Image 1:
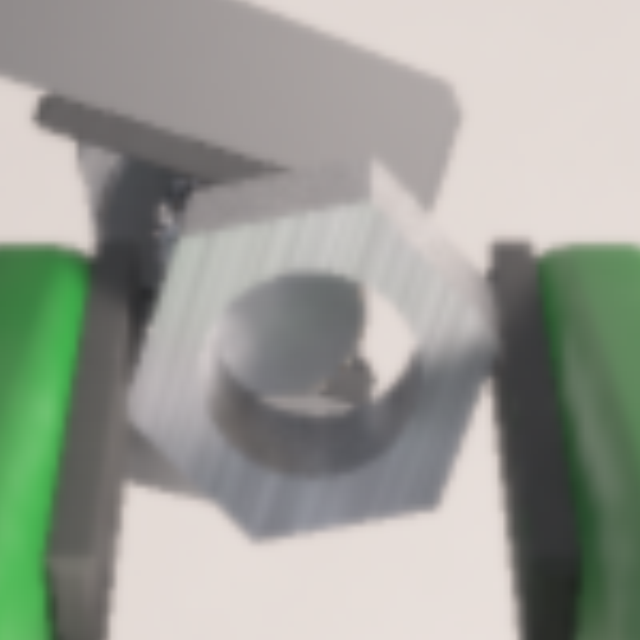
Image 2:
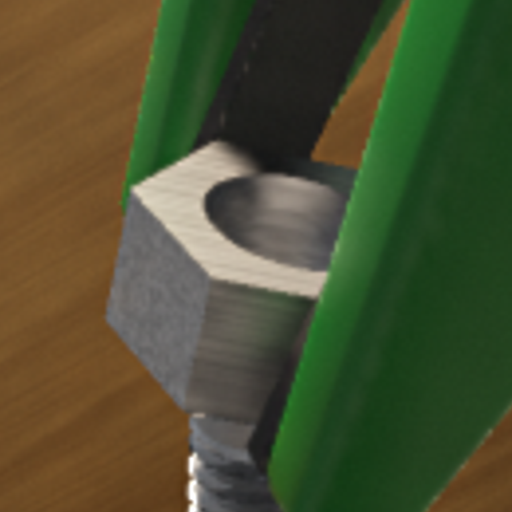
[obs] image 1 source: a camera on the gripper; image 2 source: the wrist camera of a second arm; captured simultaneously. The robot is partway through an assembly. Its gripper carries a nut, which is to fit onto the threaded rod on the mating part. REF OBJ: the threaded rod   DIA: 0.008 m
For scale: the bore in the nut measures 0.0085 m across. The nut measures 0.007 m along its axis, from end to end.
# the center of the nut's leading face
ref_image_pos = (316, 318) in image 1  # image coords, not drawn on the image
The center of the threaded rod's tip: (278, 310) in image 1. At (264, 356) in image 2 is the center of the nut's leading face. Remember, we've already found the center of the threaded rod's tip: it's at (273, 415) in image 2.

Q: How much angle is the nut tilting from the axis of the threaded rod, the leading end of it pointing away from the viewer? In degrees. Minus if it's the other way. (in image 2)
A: 5
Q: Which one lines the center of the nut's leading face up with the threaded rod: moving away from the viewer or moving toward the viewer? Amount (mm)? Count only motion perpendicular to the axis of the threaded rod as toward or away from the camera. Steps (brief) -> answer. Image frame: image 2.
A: Leading end at (264, 356), threaded rod at (273, 415)
Gap along the axis ≈ 2.4 mm
Pushed straight on, it lands at (265, 403)
Its miss has a component of 12.6 px away from the viewer
Scale that way ≈ 10.04 px/mm
Offset = 12.6 / 10.04 = 1.3 mm
So: 1.3 mm toward
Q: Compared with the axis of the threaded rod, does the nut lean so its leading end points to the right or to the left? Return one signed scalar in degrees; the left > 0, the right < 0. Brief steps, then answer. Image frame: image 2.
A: Leading end at (264, 356)
10 mm back along its center line: (314, 155)
If it were straight, that would be at (264, 142)
The difference has a component of 50.4 px to the right
At about 23.39 px/mm, that's 50.4 / 23.39 = 2.2 mm
Its back end leans asin(2.2 / 10) = 13° that way, so its leading end points to the left
So: 13
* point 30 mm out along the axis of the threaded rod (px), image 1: (379, 460)
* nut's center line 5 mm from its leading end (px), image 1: (312, 360)
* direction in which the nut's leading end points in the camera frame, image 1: [0.03, -0.30, 0.95]
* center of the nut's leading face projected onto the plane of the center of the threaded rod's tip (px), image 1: (309, 310)
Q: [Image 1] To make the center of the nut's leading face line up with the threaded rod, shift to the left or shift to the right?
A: left
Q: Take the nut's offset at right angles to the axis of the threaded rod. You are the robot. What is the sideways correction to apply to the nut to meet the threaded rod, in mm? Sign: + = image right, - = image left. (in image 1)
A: -1.3 mm
